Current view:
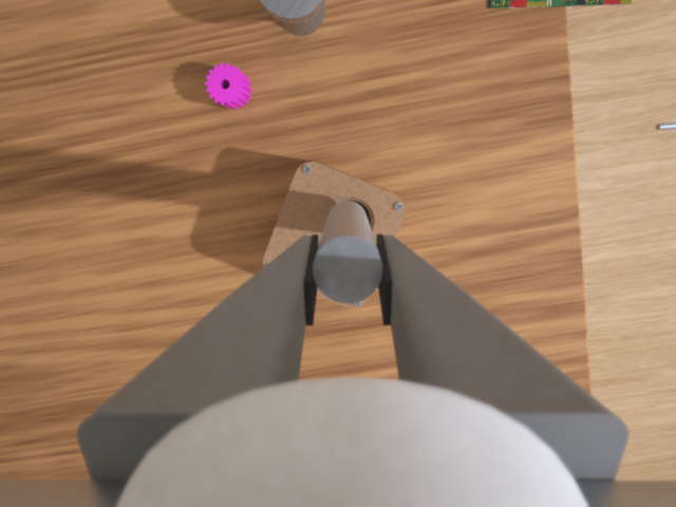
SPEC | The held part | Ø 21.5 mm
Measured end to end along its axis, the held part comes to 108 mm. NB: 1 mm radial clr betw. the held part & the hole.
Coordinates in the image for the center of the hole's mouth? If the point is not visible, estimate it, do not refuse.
(350, 221)

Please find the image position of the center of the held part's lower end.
(347, 220)

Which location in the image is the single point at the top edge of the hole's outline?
(350, 200)

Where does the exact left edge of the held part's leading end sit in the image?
(327, 220)

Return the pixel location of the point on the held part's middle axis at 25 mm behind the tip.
(347, 227)

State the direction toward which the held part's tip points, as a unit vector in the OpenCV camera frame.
[0.02, -0.22, 0.98]

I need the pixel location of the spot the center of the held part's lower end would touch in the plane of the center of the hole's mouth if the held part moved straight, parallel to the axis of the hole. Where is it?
(347, 217)

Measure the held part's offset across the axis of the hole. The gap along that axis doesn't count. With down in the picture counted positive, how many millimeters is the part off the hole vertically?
-2 mm

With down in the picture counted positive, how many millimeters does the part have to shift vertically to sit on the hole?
2 mm

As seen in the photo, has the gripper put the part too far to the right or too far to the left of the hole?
It has put it too far to the left.

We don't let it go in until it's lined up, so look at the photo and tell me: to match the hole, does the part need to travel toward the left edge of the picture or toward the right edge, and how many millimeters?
Toward the right edge, 2 mm

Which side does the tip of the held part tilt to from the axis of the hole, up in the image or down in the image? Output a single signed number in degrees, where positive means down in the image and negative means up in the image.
-1
